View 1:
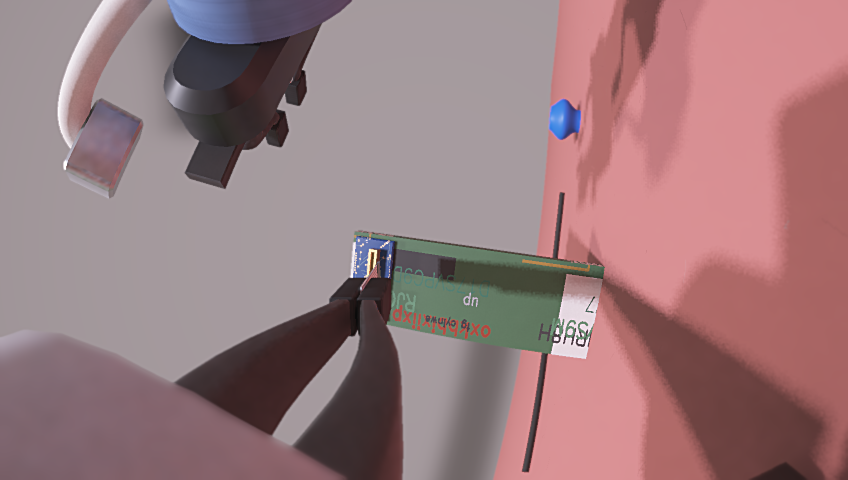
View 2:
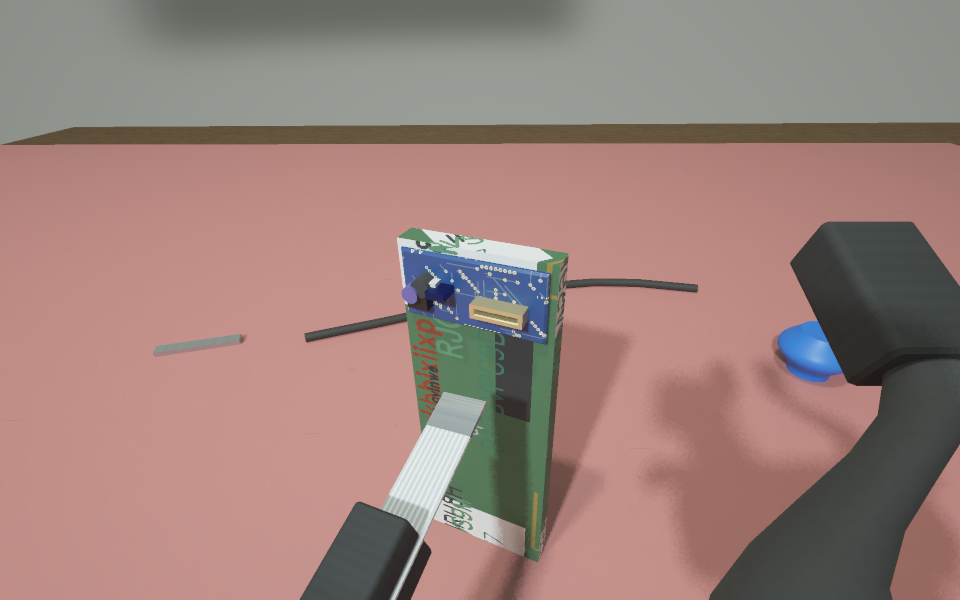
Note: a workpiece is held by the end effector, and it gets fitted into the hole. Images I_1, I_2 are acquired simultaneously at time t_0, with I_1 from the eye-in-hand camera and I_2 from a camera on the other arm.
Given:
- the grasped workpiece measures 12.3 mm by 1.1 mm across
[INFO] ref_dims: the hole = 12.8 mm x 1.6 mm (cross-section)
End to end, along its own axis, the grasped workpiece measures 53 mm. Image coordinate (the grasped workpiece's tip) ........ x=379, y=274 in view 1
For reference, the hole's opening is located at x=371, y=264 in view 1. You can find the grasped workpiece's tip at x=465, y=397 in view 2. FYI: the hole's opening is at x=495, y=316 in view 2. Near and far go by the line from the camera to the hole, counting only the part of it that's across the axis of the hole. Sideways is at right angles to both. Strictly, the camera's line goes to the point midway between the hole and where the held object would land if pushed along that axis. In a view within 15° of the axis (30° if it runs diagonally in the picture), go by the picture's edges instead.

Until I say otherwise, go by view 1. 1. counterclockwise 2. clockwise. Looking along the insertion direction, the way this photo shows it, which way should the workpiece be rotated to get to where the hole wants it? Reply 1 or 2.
2
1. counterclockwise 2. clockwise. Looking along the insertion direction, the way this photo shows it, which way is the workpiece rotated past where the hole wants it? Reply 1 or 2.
1
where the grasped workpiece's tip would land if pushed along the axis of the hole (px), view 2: x=495, y=352
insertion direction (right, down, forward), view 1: [0.26, -0.08, 0.96]
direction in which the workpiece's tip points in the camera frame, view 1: [0.00, -0.11, 0.99]
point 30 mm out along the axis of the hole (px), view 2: x=443, y=384
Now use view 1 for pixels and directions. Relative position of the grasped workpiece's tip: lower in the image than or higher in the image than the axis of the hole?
lower
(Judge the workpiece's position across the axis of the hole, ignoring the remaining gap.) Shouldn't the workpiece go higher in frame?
Yes
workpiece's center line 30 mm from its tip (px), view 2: x=408, y=511
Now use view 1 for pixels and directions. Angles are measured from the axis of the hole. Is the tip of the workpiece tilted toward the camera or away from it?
away
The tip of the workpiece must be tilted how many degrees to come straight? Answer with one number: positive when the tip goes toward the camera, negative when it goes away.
+13°
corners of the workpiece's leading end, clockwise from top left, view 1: x=377, y=261, x=380, y=261, x=380, y=286, x=378, y=286
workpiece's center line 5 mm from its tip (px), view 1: x=377, y=276
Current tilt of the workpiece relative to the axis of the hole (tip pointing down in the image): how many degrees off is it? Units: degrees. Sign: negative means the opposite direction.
-7
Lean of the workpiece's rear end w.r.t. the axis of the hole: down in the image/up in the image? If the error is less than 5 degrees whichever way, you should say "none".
down
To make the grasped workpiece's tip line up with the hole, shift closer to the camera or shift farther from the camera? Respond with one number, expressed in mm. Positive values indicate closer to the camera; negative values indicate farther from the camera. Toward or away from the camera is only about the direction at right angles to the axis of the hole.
-10.8
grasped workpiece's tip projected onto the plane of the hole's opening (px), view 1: x=393, y=267
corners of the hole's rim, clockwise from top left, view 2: x=474, y=309, x=516, y=319, x=516, y=324, x=474, y=314
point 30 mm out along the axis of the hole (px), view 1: x=346, y=273
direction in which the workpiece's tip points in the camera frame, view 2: [0.38, -0.69, 0.62]
